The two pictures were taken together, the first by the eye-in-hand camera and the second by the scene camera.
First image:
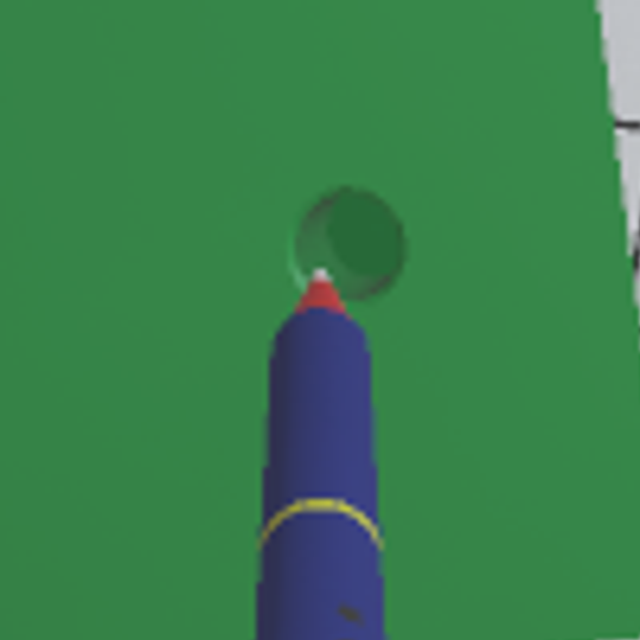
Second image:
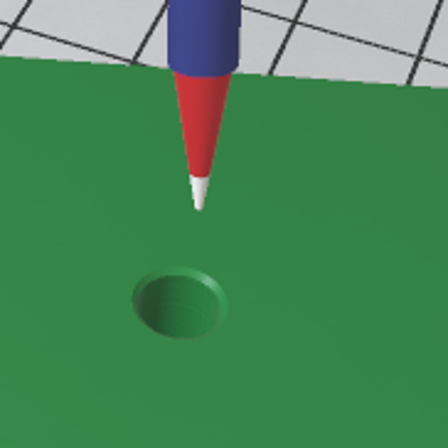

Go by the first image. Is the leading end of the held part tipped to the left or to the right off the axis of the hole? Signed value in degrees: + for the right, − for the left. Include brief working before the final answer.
Leading end at (320, 272)
50 mm back along its center line: (320, 495)
If it were straight, that would be at (235, 333)
The difference has a component of 79.0 px to the right
At about 12.71 px/mm, that's 79.0 / 12.71 = 6.2 mm
Its tail end leans asin(6.2 / 50) = 7° that way, so its leading end points to the left
Answer: -7

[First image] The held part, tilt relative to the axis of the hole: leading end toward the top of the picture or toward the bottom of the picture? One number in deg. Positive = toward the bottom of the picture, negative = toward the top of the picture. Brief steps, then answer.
Leading end at (320, 272)
50 mm back along its center line: (320, 495)
If it were straight, that would be at (235, 333)
The difference has a component of 164.4 px toward the bottom of the picture
At about 12.82 px/mm, that's 164.4 / 12.82 = 12.8 mm
Its tail end leans asin(12.8 / 50) = 15° that way, so its leading end points toward the top of the picture
Answer: -15
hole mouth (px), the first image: (346, 249)
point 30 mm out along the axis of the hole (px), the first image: (309, 275)
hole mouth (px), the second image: (179, 302)
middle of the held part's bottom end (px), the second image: (198, 208)
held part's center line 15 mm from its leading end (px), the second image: (201, 107)
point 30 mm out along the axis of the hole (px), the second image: (203, 148)
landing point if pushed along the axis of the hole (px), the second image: (184, 298)
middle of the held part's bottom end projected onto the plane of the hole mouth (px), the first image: (341, 256)
